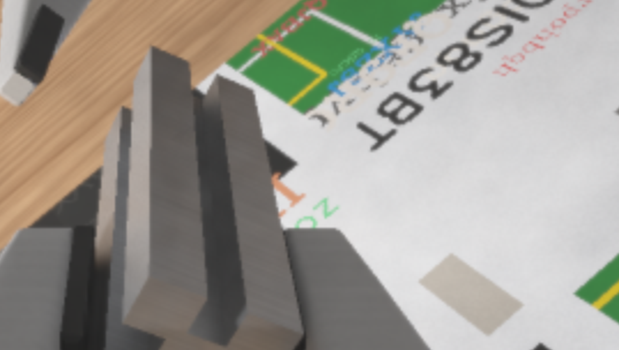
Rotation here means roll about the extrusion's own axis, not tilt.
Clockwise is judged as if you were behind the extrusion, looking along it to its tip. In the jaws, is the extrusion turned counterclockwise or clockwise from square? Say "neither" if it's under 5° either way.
clockwise

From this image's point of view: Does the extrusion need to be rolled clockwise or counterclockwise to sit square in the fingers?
counterclockwise

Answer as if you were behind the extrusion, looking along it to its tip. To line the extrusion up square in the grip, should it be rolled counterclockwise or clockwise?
counterclockwise

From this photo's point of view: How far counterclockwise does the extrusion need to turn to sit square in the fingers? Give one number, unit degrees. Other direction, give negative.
25
